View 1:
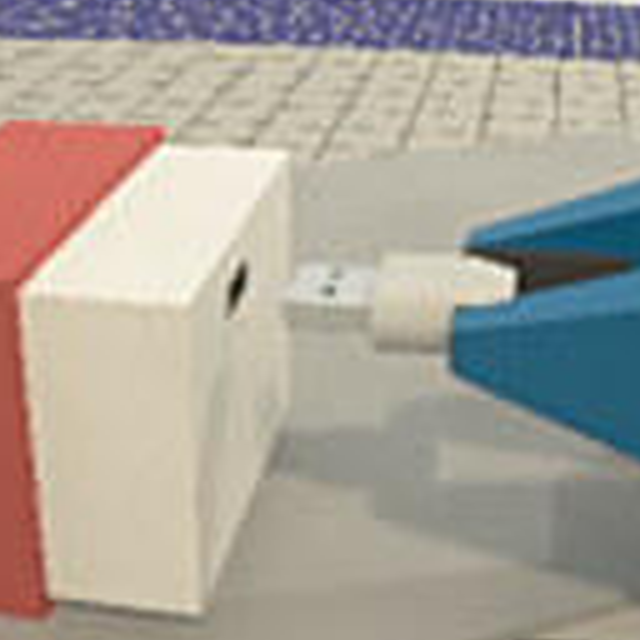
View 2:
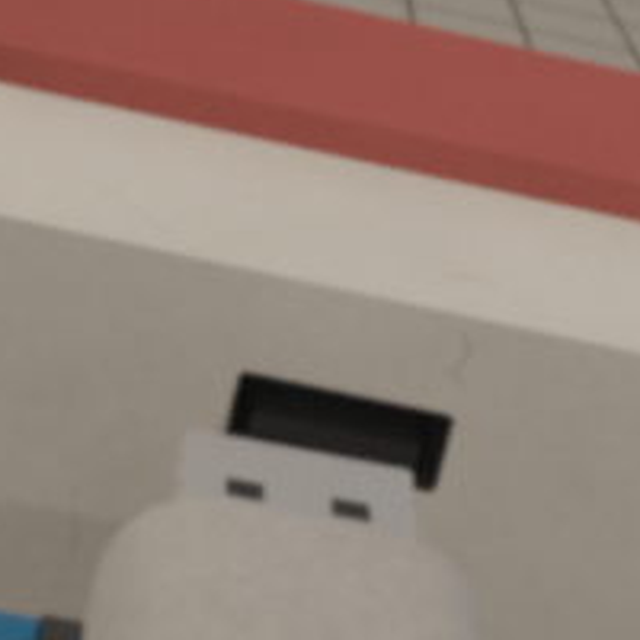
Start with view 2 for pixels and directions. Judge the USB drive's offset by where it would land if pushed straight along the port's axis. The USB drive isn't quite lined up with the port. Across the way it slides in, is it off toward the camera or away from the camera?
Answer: toward

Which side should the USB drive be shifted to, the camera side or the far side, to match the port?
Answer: The far side, 1.3 mm.

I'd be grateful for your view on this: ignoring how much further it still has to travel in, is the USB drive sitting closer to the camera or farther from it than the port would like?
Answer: closer

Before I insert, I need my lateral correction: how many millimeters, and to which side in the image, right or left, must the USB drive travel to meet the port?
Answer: 2.6 mm, right

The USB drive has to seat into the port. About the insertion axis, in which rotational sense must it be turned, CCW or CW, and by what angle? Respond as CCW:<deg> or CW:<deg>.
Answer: CW:2

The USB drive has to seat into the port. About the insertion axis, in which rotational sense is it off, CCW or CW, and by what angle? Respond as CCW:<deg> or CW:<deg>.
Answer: CCW:2

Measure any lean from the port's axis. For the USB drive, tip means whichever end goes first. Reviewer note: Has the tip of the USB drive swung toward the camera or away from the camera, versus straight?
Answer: The tip has swung 2° away from the camera.

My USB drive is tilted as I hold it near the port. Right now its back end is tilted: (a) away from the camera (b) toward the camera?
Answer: b

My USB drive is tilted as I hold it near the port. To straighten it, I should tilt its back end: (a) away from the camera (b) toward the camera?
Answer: a
